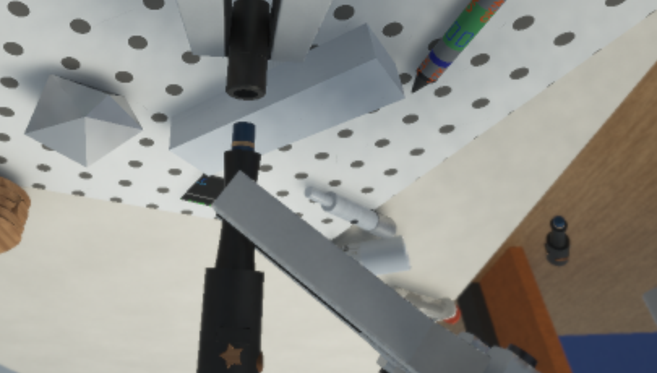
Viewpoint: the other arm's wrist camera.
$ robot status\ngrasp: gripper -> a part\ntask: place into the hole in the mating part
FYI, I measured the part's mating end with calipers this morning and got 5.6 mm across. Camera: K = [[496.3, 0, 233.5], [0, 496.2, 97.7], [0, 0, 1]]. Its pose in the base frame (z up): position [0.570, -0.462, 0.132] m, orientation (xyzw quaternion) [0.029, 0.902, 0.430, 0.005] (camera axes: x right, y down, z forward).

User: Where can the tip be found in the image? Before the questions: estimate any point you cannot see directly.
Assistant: (244, 125)
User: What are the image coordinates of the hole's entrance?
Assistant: (245, 94)
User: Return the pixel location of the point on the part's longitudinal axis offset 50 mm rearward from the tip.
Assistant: (229, 351)
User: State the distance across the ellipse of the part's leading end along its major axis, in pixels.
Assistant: 23 px
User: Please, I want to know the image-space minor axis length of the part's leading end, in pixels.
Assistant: 7 px
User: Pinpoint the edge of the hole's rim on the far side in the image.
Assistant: (245, 98)
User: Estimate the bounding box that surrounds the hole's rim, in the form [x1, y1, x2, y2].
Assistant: [233, 89, 257, 98]
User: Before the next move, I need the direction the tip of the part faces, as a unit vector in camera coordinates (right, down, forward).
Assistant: [0.07, -0.94, 0.34]
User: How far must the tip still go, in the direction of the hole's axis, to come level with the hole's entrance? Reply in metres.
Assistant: 0.0061 m
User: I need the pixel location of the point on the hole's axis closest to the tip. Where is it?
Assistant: (244, 118)
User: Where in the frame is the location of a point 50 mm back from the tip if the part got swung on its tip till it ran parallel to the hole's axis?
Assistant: (229, 351)
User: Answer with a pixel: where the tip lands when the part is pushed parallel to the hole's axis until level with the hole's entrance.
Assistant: (246, 101)
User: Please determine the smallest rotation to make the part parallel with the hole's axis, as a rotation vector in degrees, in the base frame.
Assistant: [0, 0, 0]
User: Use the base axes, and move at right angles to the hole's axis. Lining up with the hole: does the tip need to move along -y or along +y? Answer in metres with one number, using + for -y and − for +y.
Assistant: 0.0052
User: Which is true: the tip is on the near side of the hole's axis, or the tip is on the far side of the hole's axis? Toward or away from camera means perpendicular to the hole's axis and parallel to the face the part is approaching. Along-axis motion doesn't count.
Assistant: Far side
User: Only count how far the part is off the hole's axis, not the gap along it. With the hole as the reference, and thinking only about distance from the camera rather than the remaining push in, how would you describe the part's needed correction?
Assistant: Closer to the camera
